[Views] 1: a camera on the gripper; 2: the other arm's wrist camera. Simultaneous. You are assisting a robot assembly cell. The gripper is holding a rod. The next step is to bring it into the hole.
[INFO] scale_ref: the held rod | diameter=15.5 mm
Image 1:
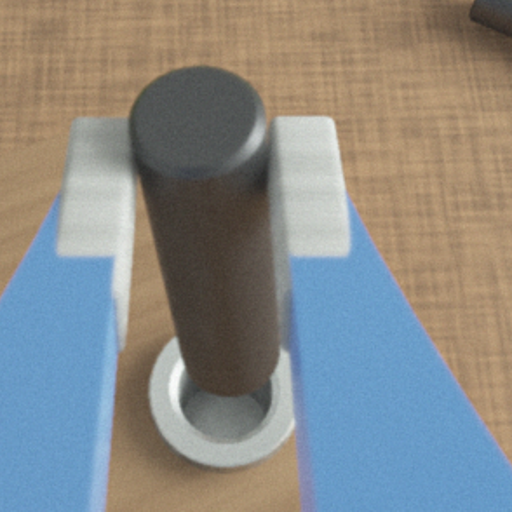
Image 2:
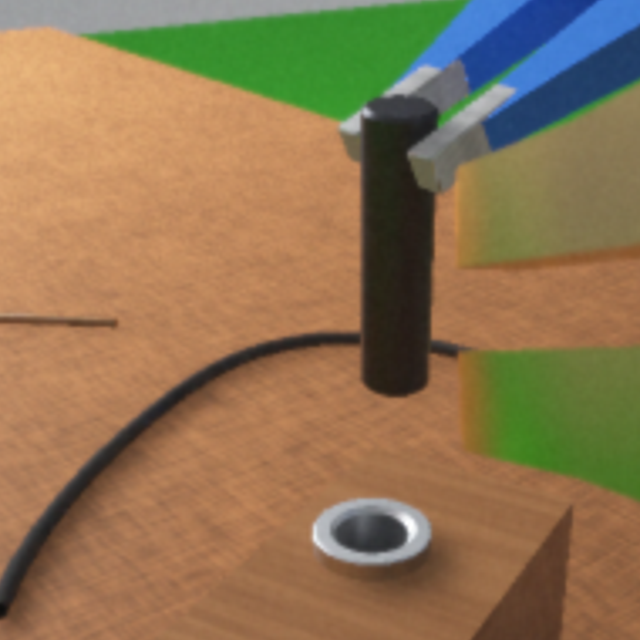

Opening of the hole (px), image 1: (224,388)
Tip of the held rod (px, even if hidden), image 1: (230,351)
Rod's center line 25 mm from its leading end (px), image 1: (220,277)
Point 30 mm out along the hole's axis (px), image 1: (227,329)
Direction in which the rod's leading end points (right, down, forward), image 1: [0.08, 0.59, 0.81]
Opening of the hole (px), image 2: (372,528)
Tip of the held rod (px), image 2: (395,381)
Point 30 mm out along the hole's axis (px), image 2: (373,416)
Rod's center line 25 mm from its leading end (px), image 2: (396,282)
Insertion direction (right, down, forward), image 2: [-0.02, 0.90, 0.43]
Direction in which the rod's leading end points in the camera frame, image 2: [-0.02, 0.85, 0.52]
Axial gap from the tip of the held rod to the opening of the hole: 37 mm
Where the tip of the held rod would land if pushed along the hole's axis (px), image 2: (392,519)
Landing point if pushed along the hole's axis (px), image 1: (226,422)
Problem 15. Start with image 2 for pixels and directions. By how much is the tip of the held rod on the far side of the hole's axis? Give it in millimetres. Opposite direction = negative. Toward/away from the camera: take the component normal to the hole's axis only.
4
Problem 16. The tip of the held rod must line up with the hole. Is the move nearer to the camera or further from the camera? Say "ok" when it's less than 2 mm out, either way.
Nearer
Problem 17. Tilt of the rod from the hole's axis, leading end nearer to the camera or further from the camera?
Further
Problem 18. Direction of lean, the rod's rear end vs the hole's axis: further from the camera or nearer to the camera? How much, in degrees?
5.8° nearer
